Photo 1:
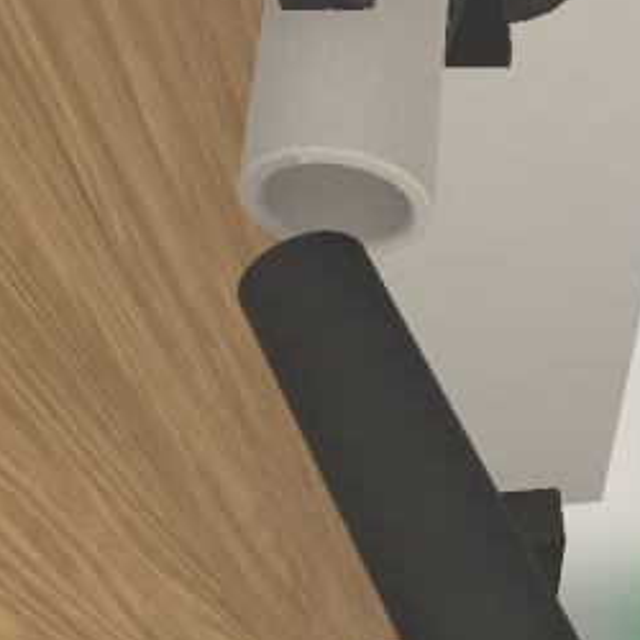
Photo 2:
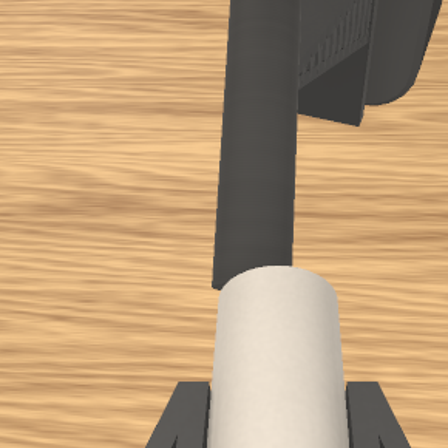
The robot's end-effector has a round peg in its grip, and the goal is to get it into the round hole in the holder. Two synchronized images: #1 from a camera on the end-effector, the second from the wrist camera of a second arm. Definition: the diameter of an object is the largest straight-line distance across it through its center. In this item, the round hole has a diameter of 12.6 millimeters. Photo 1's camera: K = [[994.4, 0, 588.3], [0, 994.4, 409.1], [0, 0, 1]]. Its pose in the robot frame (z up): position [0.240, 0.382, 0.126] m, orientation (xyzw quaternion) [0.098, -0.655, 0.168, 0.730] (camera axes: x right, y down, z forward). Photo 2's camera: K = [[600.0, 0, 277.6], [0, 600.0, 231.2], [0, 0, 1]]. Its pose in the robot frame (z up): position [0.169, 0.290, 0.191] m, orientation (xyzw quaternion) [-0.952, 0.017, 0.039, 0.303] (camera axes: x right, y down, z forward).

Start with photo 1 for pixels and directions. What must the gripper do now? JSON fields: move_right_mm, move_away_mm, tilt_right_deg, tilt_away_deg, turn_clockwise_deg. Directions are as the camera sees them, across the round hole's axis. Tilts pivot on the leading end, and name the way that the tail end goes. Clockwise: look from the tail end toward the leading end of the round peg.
{"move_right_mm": 2.2, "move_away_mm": -4.9, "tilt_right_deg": -27, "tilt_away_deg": 12, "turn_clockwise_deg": 0}
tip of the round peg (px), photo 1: (304, 278)
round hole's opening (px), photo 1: (337, 209)
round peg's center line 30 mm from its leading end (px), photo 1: (449, 561)
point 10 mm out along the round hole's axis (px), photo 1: (326, 310)
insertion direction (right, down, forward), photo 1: [-0.01, -0.93, 0.38]
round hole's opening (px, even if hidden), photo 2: (278, 300)
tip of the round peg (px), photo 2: (251, 289)
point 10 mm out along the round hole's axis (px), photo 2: (278, 247)
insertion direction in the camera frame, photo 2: [0.00, 0.75, -0.67]
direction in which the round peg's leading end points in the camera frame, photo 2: [-0.04, 0.97, -0.22]
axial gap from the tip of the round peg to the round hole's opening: 5 mm
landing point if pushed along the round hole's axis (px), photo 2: (250, 314)
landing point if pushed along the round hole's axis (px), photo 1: (309, 234)
